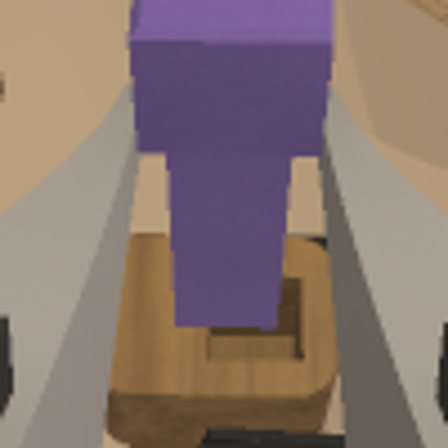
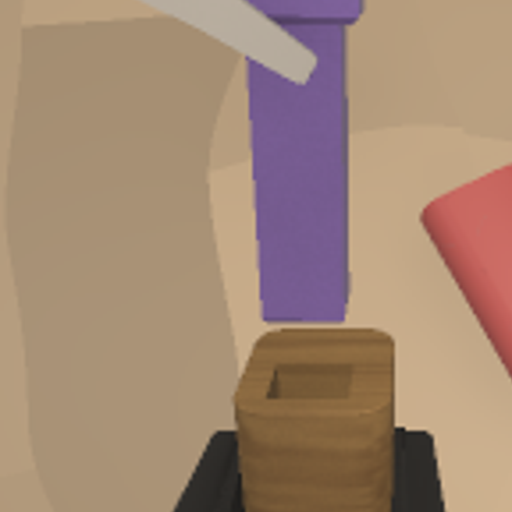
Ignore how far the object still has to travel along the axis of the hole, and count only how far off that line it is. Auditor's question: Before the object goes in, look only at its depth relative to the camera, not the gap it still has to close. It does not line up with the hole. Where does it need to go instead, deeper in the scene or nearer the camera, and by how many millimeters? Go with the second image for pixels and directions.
Nearer the camera, 4 mm

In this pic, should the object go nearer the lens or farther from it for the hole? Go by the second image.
Nearer

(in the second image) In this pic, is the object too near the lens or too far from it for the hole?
Too far
